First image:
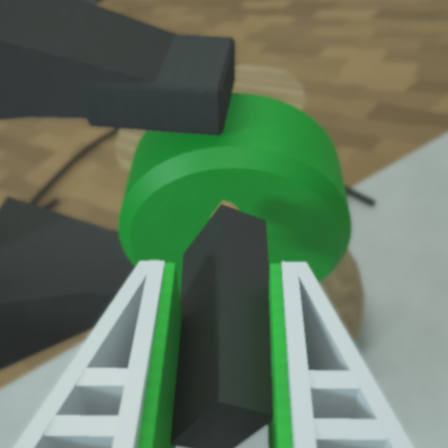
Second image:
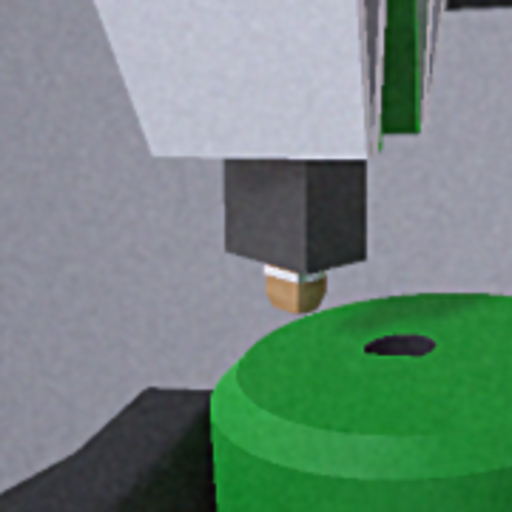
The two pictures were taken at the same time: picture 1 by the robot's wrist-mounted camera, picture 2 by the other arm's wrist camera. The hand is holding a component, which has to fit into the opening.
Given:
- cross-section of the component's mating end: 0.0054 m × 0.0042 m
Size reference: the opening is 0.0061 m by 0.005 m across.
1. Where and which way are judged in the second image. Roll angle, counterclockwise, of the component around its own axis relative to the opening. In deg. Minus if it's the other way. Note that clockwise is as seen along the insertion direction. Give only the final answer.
-29

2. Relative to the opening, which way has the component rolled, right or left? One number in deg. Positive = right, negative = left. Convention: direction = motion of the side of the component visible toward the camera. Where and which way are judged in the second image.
-29

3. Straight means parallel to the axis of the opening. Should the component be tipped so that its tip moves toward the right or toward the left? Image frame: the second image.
Its tip should move toward the right.

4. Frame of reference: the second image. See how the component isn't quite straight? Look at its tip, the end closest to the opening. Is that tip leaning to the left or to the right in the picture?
Left

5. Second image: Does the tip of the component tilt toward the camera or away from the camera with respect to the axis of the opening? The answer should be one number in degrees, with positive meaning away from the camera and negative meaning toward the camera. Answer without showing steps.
-1
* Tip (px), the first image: x=223, y=211
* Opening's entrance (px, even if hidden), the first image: x=236, y=234
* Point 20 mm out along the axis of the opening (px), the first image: x=233, y=349
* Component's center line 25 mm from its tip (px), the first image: x=222, y=383
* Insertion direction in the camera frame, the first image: [0.01, -0.65, 0.76]
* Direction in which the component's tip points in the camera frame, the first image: [-0.01, -0.68, 0.73]
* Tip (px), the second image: x=295, y=308
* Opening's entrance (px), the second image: x=400, y=346
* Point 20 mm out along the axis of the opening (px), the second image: x=393, y=130
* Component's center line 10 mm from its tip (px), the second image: x=295, y=199
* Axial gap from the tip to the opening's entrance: 4 mm
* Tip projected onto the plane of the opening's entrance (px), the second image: x=297, y=349
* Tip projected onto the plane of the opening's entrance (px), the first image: x=224, y=191

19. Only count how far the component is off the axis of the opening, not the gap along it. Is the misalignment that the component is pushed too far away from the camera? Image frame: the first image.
No

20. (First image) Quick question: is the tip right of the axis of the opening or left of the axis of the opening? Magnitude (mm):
Left, 2 mm
